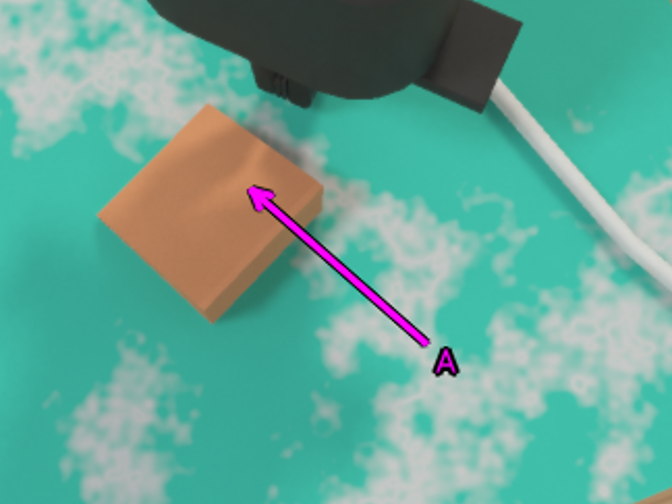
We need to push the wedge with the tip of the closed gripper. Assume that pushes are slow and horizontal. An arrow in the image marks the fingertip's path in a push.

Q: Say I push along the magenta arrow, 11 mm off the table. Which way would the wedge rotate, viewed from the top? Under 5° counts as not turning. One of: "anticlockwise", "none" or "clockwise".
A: anticlockwise
